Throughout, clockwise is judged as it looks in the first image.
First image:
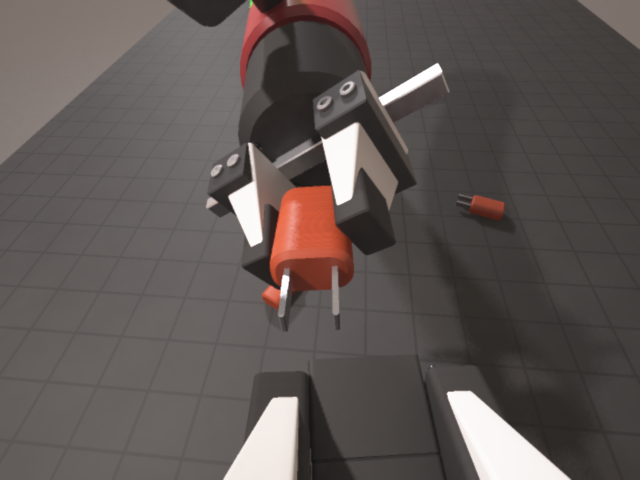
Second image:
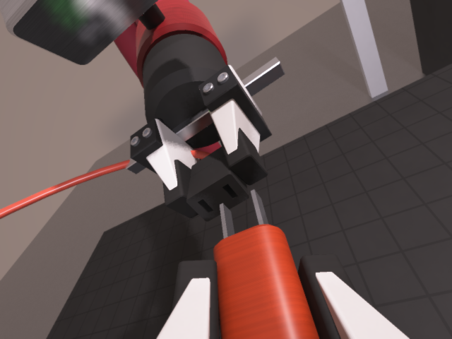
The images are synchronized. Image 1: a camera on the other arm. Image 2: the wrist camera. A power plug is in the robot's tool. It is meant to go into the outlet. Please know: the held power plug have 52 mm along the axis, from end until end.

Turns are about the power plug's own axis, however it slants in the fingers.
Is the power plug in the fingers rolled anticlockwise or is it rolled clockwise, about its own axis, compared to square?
clockwise

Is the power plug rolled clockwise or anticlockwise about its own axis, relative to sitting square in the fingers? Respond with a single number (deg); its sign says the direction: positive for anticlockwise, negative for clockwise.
-28
